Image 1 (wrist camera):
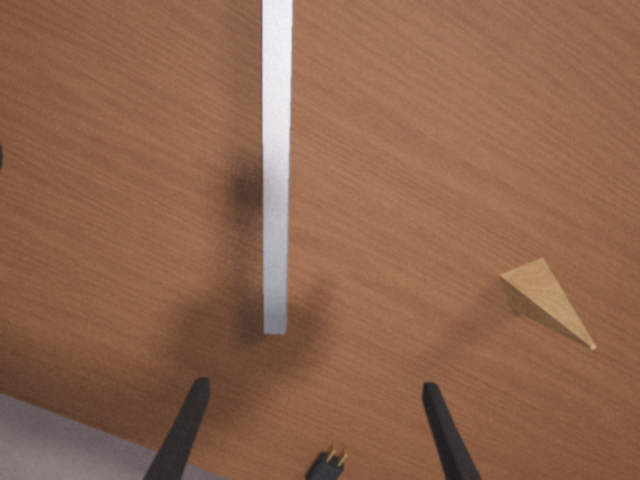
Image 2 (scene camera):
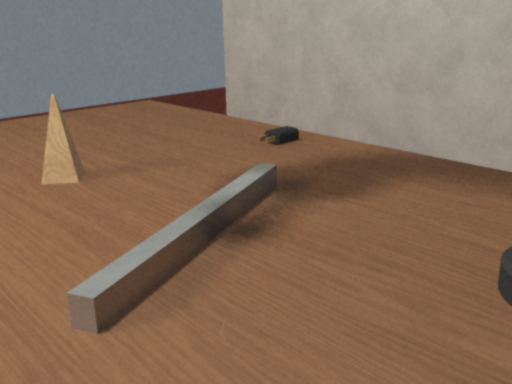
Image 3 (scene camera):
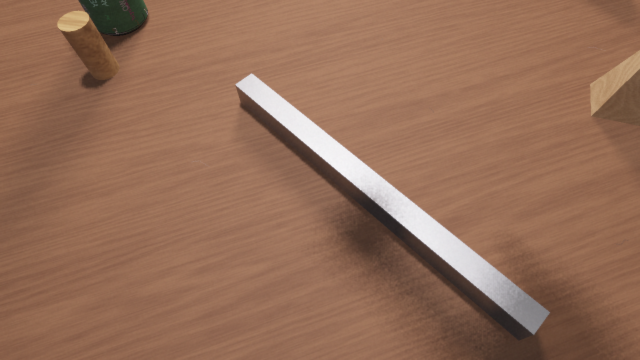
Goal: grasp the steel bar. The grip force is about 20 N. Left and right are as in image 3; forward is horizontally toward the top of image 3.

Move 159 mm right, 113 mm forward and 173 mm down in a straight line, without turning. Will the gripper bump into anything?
No.
